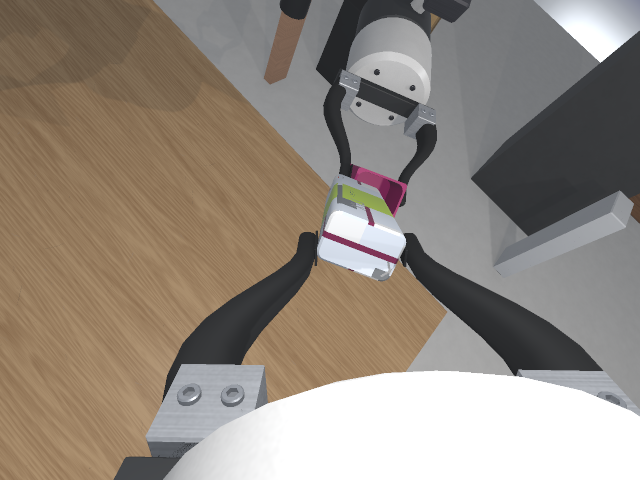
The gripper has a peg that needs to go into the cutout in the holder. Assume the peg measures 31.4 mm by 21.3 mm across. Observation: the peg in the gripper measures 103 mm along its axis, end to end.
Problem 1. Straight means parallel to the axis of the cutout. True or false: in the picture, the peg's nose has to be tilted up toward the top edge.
False
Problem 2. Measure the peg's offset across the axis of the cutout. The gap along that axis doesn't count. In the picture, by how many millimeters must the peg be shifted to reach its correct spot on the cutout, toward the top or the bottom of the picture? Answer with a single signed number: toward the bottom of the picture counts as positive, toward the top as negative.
+2.4 mm
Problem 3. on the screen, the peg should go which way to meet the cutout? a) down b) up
a
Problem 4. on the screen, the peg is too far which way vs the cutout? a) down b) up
b
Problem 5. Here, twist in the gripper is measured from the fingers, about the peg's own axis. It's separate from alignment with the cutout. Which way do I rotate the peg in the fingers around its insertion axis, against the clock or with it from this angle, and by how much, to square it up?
Against the clock, 21°
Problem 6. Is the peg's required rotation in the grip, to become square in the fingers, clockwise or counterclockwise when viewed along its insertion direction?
Counterclockwise
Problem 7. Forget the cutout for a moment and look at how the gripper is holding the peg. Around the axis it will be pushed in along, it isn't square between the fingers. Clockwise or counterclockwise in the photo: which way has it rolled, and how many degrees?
clockwise, 21 degrees
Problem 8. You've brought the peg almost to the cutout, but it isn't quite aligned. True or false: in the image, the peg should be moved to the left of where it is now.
False
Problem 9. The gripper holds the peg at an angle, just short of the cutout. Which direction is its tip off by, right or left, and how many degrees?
Right, 10 degrees
